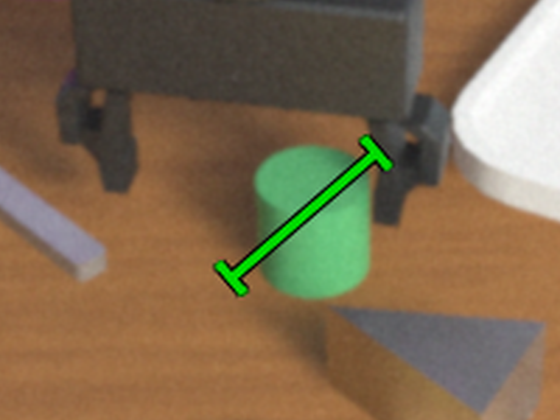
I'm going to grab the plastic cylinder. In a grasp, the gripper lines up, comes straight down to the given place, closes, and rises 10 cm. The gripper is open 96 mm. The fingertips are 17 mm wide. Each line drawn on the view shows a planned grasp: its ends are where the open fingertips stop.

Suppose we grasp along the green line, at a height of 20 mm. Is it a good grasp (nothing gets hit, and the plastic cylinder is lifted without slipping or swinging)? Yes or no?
Yes
